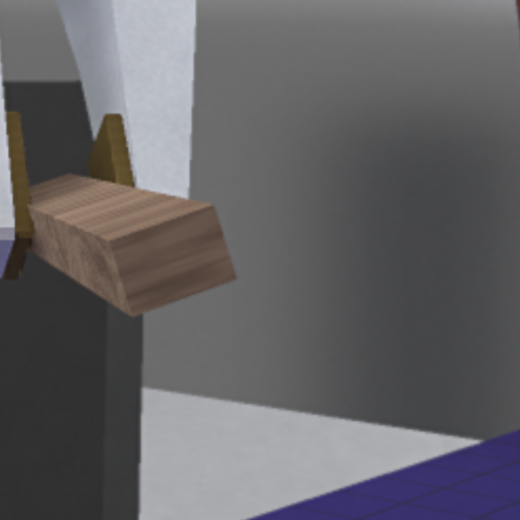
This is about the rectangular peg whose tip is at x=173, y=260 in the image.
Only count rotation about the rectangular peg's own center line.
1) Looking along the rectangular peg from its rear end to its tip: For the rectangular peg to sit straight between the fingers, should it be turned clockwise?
No
